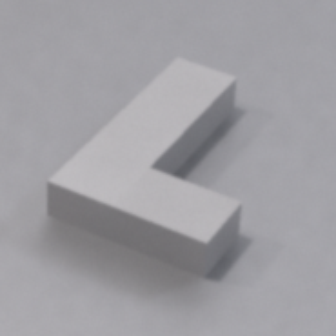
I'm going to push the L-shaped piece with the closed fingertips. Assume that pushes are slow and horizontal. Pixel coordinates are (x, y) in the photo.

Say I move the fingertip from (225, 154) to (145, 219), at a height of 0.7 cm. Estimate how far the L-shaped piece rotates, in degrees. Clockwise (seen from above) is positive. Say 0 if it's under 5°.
20
